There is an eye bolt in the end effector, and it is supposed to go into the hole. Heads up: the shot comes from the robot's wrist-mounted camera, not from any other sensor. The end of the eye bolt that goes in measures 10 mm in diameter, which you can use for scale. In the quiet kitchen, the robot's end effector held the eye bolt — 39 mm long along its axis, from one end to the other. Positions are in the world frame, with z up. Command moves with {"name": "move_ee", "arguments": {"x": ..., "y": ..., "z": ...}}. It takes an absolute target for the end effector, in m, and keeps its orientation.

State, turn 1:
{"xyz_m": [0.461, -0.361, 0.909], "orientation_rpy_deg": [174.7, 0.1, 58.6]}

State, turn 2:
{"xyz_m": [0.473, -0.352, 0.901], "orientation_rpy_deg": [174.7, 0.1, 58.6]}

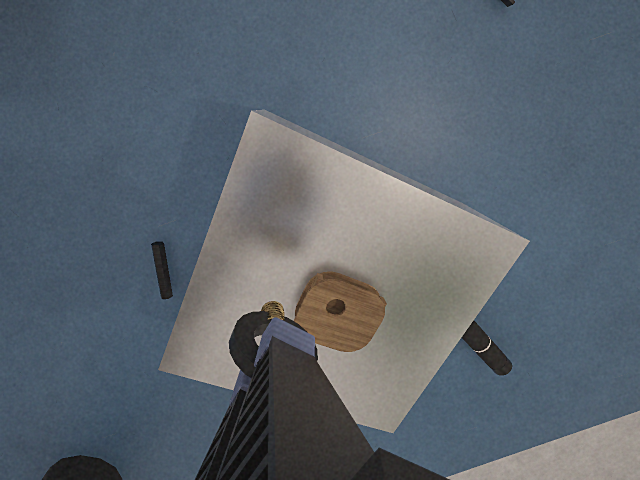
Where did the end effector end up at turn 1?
[0.461, -0.361, 0.909]

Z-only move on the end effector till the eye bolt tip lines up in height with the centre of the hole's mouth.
{"name": "move_ee", "arguments": {"x": 0.473, "y": -0.352, "z": 0.877}}

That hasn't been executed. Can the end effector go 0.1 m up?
{"name": "move_ee", "arguments": {"x": 0.473, "y": -0.352, "z": 1.001}}
